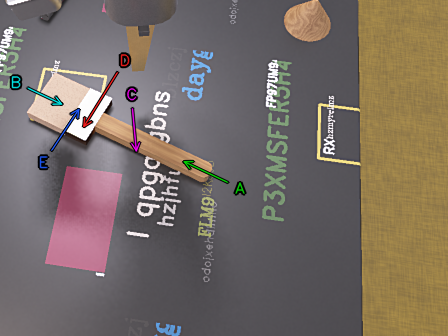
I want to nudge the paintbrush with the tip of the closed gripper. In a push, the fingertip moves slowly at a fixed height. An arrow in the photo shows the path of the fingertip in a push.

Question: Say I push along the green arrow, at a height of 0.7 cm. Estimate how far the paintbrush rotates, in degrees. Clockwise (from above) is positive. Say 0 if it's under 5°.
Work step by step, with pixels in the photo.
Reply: The push goes from (227, 182) to (184, 161).
In the photo, it goes mostly left.
The center of mass is at (101, 123).
The push's line passes through the center of mass.
Pushing left, through the center of mass, slides it with almost no turn.
Answer: 0
